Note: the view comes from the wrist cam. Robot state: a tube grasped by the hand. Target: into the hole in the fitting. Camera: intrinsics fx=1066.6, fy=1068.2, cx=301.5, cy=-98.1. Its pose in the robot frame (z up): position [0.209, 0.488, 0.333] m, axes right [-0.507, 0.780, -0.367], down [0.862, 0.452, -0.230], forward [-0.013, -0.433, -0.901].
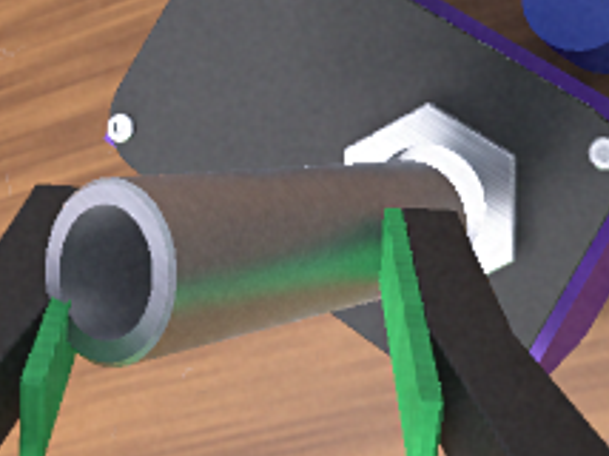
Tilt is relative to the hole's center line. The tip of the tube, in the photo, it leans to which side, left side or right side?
right
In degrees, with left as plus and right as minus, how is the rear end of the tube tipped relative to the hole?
+19°
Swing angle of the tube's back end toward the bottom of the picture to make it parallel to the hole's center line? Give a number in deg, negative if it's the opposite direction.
1
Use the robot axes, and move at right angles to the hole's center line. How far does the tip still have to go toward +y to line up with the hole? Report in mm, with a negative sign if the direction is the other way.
-1.8
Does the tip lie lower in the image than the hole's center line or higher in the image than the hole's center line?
Lower
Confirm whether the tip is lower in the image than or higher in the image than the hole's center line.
Lower
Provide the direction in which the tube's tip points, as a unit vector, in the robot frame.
[-0.16, 0.17, -0.97]
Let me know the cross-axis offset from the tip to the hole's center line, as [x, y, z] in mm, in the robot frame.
[0.1, -1.8, 0.2]
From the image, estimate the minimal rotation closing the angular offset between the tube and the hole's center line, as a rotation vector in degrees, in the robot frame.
[-16, -9, 1]
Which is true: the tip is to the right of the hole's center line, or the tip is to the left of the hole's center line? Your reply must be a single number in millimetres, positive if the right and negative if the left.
1.6
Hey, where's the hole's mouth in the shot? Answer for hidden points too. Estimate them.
(426, 203)
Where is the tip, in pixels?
(411, 223)
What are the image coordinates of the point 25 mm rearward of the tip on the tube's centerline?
(321, 237)
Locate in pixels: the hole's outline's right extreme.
(484, 205)
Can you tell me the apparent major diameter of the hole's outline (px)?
121 px
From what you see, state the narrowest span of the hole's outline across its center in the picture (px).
113 px
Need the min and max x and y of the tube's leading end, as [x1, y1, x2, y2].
[360, 160, 467, 287]
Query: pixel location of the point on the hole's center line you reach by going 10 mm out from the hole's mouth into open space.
(416, 209)
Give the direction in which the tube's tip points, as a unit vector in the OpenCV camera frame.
[0.57, 0.17, 0.81]
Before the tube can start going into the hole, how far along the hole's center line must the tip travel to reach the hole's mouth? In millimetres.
Unclear when looking along the axis: about 6 to 26 mm. A look from the side would settle it.
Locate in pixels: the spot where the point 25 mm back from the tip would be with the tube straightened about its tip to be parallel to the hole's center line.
(377, 243)
